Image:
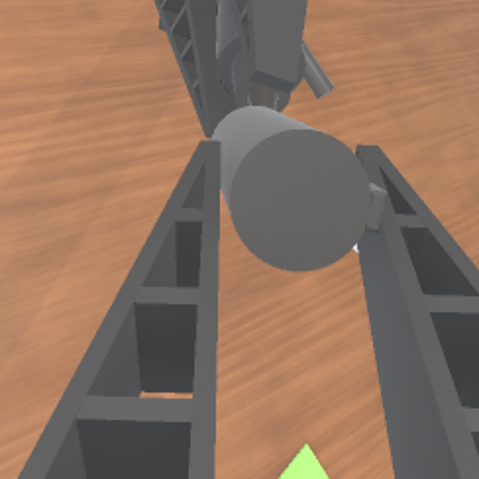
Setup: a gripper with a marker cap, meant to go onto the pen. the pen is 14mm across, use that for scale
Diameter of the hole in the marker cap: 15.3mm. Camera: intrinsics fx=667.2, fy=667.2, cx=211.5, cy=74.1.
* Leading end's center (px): [254, 149]
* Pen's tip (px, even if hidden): [263, 116]
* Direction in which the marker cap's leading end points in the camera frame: [-0.05, -0.01, 1.00]
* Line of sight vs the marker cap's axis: 9°
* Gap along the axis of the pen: 11.3 mm
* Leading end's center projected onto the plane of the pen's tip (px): [252, 115]
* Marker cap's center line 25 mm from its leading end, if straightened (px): [258, 245]

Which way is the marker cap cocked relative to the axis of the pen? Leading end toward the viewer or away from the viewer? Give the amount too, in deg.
33° away

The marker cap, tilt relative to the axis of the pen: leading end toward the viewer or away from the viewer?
Away

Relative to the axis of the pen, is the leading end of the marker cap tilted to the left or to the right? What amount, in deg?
7° left

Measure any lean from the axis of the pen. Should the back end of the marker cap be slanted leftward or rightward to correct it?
It should be slanted leftward.

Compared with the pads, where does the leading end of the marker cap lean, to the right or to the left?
Left
